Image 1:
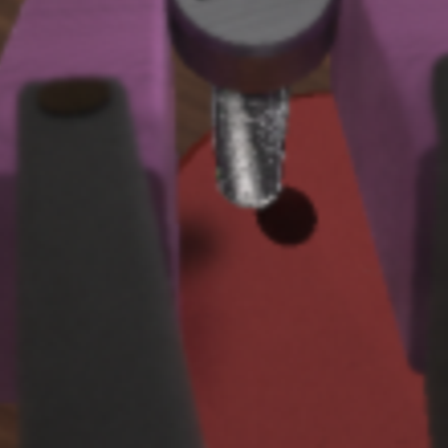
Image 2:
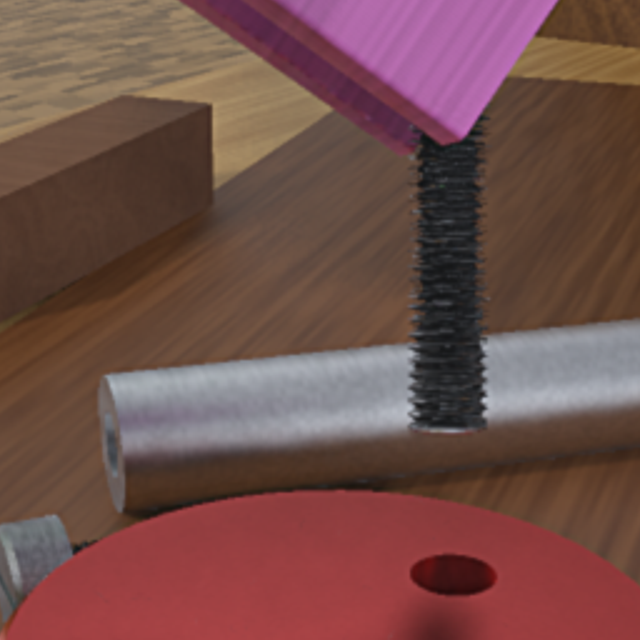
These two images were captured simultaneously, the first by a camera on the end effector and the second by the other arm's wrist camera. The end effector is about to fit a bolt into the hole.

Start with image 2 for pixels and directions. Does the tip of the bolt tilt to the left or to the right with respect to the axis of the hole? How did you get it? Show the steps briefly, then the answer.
Tip at (447, 429)
20 mm back along its center line: (448, 218)
If it were straight, that would be at (457, 227)
The difference has a component of 9.7 px to the left
At about 10.85 px/mm, that's 9.7 / 10.85 = 0.9 mm
Its top leans asin(0.9 / 20) = 3° that way, so its tip points to the right
Answer: Right

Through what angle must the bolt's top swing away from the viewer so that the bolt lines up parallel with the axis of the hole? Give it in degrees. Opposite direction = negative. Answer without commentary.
-16

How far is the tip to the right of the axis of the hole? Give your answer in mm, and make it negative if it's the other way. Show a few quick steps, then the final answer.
Tip at (447, 429), hole at (453, 574)
Gap along the axis ≈ 11.4 mm
Pushed straight in, it lands at (442, 534)
Its miss has a component of 13.2 px to the left
Scale that way ≈ 10.3 px/mm
Offset = 13.2 / 10.3 = 1.3 mm
Answer: -1.3

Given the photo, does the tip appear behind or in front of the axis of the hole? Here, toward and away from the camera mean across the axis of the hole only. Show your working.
Image 2: tip at (447, 429), hole at (453, 574)
Image 1: tip at (249, 178), hole at (286, 215)
Let g be the gap along the axis, d the offset away from image 2's camera, and s the offset to the right in image 2
s ≈ -1.3 mm
In image 2 it looks 14.0 mm out along the axis: 0.88 g + 0.48 d = 14.0
In image 1 it looks -6.3 mm across the axis (right is positive): -0.83 d - 0.55 s = -6.3
Solving: g = 11.3 mm, d = 8.5 mm
Answer: Behind
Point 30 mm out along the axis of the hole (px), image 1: (375, 119)
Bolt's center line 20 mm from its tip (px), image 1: (250, 104)
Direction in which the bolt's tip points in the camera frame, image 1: [0.00, 0.51, 0.86]
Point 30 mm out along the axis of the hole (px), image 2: (469, 271)
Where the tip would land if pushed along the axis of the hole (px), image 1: (223, 211)

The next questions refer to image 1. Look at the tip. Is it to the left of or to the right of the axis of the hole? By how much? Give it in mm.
Left, 8.4 mm
